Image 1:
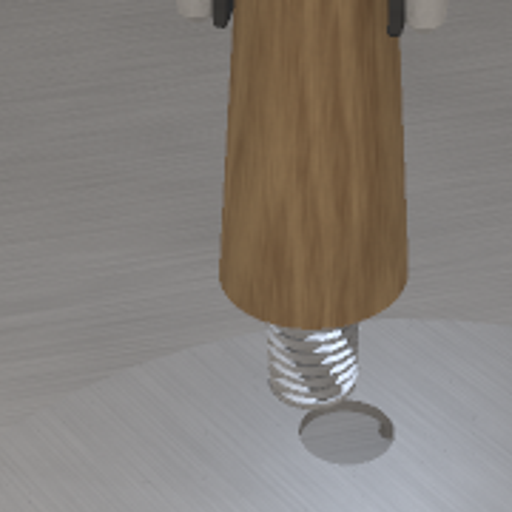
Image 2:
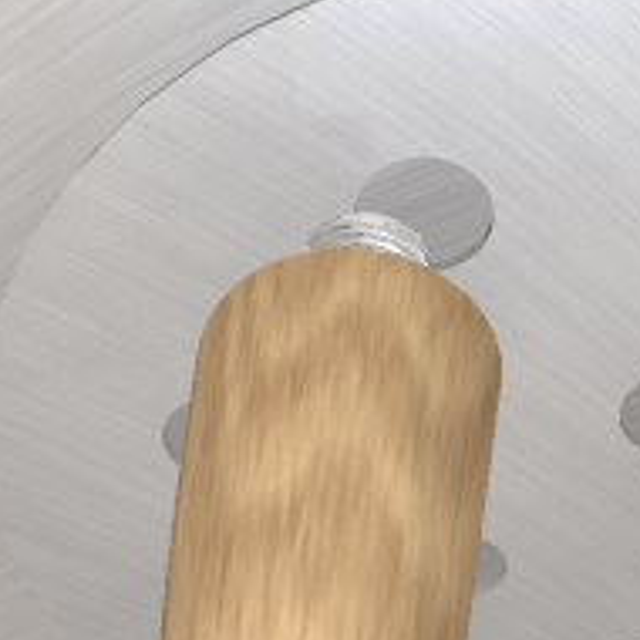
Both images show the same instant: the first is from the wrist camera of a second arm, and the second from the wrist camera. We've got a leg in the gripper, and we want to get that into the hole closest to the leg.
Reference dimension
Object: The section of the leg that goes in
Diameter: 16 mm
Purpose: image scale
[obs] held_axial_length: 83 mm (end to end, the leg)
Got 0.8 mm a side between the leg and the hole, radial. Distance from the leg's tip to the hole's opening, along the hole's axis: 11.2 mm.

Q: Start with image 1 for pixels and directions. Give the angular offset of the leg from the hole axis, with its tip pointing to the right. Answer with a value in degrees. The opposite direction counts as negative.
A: 1
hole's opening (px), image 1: [346, 431]
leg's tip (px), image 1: [312, 382]
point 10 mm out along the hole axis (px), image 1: [349, 388]
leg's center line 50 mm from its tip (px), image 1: [314, 107]
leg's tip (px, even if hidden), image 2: [366, 266]
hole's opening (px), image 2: [423, 216]
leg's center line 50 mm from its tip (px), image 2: [320, 577]
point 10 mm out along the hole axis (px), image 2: [422, 253]
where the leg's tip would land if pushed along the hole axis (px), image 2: [371, 224]
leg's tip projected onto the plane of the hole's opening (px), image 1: [310, 430]
